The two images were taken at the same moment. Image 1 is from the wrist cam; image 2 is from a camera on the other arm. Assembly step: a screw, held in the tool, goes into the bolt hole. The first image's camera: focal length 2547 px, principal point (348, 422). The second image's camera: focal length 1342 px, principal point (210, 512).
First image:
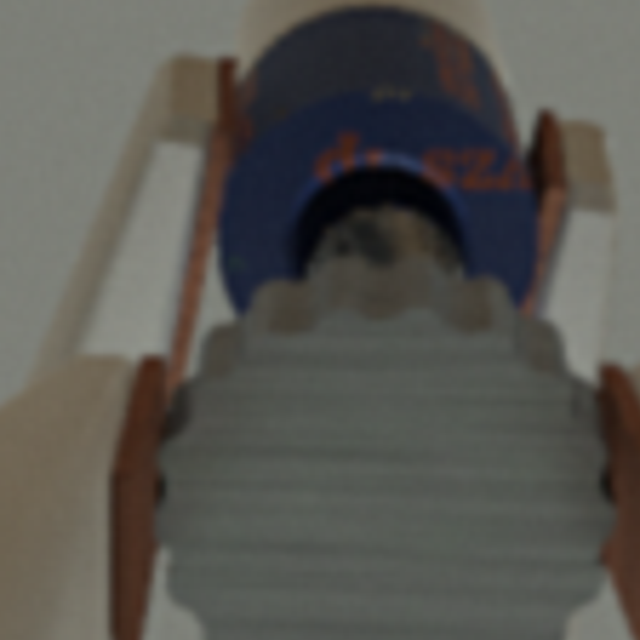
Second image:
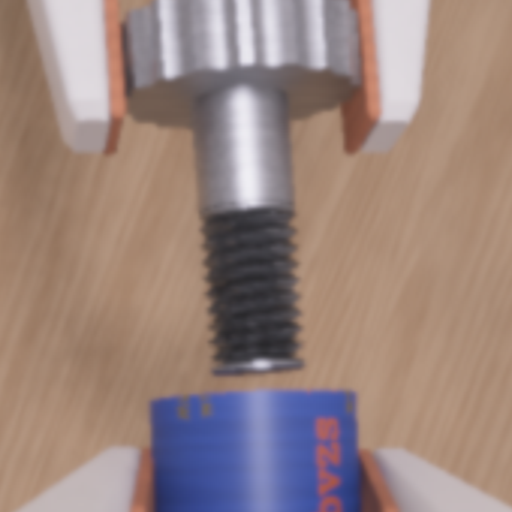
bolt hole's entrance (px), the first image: (378, 245)
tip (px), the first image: (385, 278)
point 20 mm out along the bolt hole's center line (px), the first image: (385, 347)
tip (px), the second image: (258, 371)
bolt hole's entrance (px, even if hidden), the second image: (252, 397)
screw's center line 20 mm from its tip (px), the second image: (246, 203)
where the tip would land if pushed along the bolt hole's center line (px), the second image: (259, 396)
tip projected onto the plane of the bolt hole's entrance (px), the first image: (384, 264)

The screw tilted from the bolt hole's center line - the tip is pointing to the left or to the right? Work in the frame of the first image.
right

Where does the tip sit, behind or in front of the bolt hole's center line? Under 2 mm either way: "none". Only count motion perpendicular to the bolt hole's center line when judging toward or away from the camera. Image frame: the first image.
none
